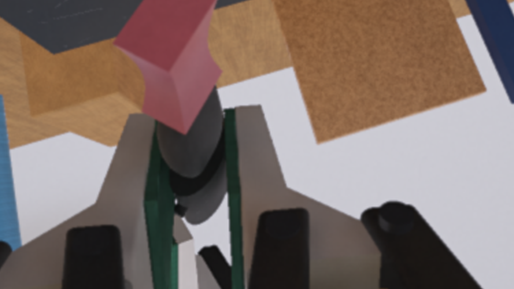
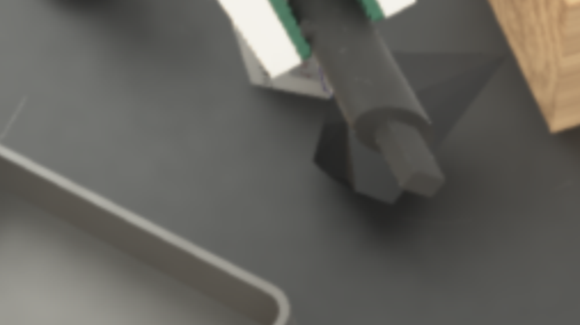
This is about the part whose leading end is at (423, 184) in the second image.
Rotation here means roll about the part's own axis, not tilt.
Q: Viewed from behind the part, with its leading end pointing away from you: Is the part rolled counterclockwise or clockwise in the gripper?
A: clockwise

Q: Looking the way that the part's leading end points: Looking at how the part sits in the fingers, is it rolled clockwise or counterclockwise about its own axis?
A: clockwise

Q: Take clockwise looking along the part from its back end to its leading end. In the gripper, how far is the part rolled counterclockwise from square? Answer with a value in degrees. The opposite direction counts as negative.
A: -32

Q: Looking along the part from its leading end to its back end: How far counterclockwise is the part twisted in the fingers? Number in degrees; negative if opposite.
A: +32
